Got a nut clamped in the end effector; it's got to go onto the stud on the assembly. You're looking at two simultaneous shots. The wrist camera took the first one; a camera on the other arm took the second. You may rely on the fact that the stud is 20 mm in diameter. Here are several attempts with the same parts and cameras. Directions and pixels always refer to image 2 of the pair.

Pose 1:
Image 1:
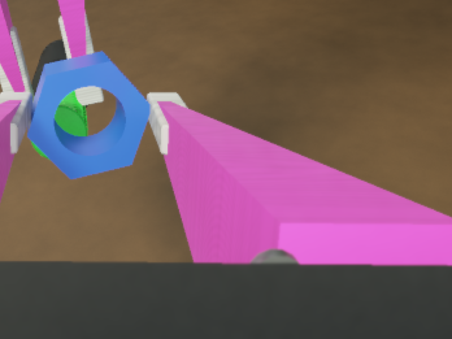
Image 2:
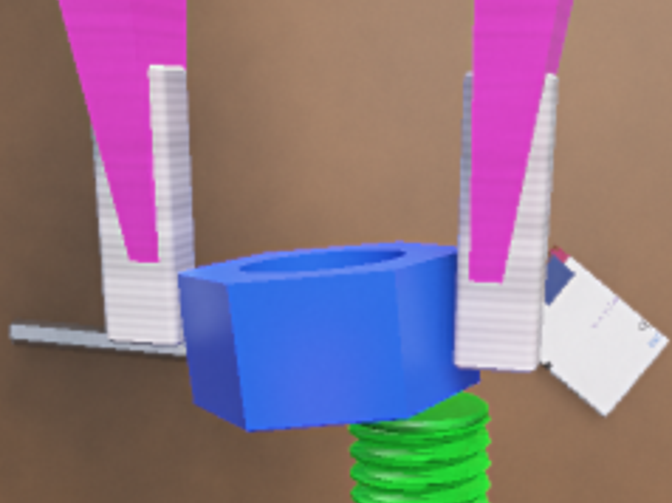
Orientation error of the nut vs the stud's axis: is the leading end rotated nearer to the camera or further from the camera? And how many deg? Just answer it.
nearer, 1°

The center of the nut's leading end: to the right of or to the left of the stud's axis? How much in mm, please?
left, 10.8 mm
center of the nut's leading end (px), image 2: [337, 394]
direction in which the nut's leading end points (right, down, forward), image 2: [0.08, 0.95, 0.31]
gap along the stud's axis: 3.6 mm

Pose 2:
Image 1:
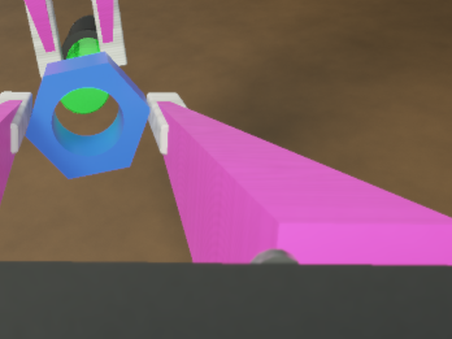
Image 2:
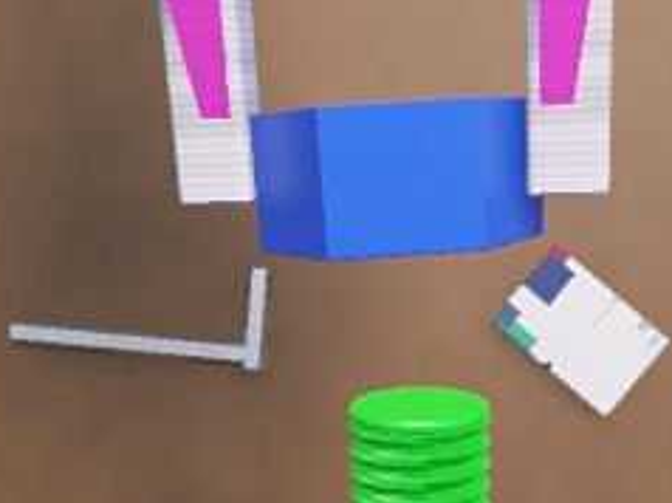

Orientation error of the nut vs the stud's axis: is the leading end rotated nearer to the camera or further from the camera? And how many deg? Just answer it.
nearer, 2°

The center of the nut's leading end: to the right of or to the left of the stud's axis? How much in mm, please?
left, 1.9 mm
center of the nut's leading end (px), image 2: [403, 244]
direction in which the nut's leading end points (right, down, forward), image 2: [0.06, 0.95, 0.31]
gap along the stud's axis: 21.4 mm

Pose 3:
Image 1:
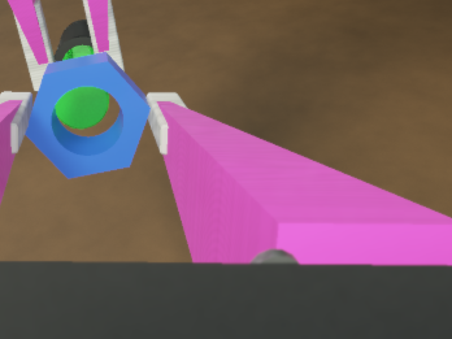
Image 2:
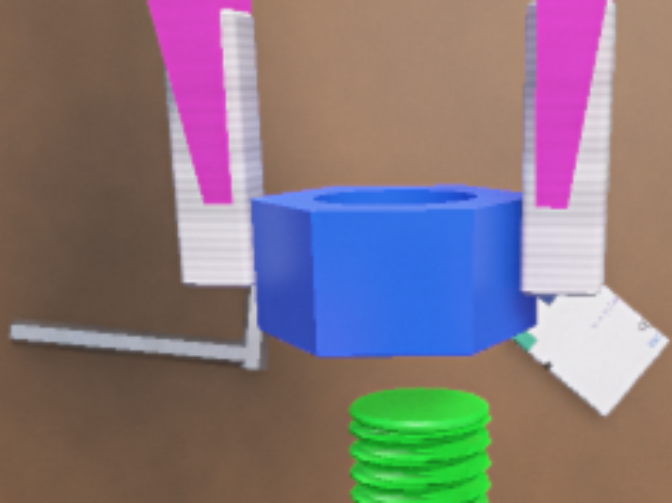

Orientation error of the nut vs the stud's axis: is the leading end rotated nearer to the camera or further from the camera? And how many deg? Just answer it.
further, 1°

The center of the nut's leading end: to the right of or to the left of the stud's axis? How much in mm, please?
left, 2.8 mm
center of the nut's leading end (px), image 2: [397, 329]
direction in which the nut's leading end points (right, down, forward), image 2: [0.01, 0.94, 0.35]
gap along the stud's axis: 10.6 mm

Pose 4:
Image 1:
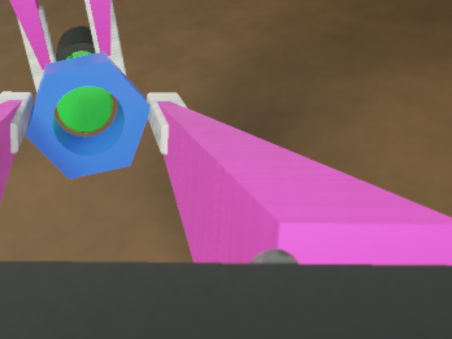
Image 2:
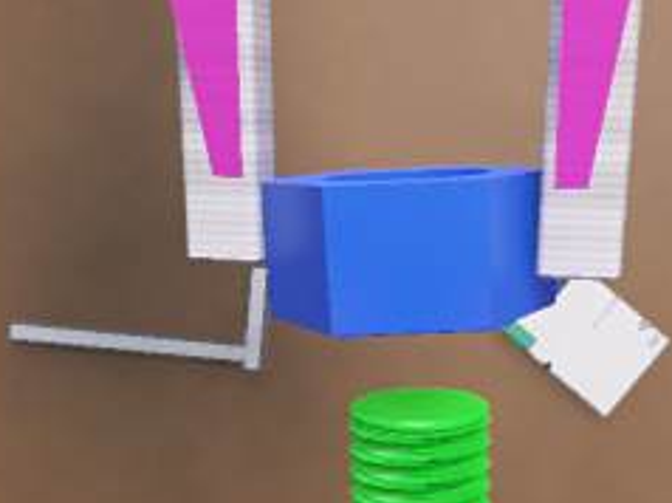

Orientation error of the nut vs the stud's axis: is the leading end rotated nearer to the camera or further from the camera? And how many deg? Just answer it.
0°

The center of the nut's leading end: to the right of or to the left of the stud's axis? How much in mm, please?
left, 0.7 mm
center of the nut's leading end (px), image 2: [412, 311]
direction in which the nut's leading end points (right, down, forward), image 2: [0.04, 0.94, 0.32]
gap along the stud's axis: 13.4 mm

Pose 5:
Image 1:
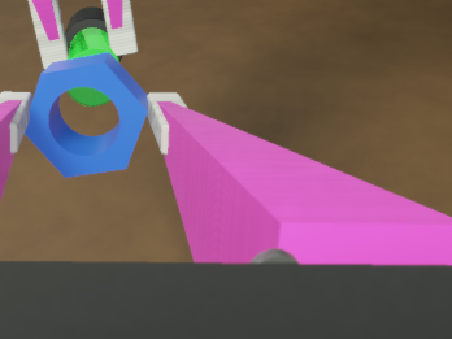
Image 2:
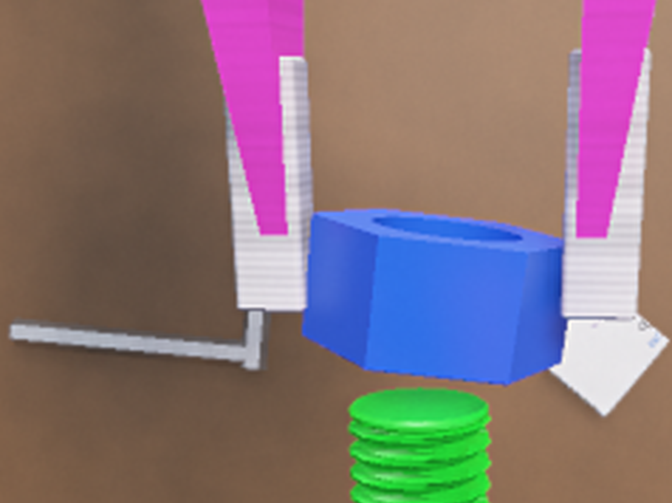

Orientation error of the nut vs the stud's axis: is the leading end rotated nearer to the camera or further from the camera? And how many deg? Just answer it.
0°

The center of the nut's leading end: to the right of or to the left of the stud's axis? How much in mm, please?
right, 1.9 mm
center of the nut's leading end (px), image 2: [432, 350]
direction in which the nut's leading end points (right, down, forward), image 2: [-0.11, 0.93, 0.34]
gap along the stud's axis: 5.8 mm
